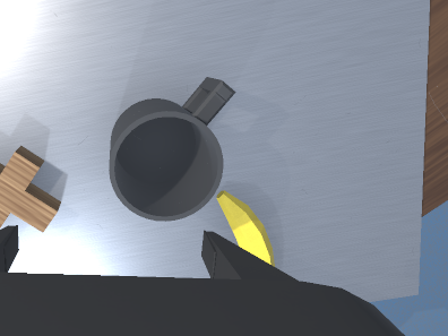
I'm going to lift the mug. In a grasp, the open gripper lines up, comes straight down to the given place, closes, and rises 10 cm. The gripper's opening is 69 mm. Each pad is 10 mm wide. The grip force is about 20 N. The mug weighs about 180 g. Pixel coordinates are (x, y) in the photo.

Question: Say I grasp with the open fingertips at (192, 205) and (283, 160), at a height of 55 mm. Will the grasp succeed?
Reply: No.
